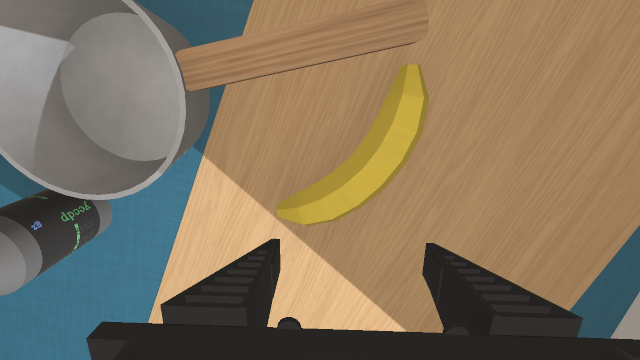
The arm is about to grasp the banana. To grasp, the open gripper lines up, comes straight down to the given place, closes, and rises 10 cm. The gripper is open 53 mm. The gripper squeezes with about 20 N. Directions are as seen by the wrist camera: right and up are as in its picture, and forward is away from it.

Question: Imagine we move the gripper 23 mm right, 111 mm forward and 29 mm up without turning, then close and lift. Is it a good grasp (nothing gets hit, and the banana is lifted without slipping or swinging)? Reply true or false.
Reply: false

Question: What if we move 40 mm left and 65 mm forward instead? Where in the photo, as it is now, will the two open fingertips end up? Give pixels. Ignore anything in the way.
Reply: (224, 228) and (316, 230)

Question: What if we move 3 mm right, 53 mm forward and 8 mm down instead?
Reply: (298, 246) and (398, 249)

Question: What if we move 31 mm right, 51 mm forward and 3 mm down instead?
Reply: (350, 238) and (451, 241)

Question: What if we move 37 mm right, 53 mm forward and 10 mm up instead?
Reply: (361, 213) and (461, 216)

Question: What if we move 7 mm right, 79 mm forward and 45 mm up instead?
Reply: (307, 152) and (393, 153)
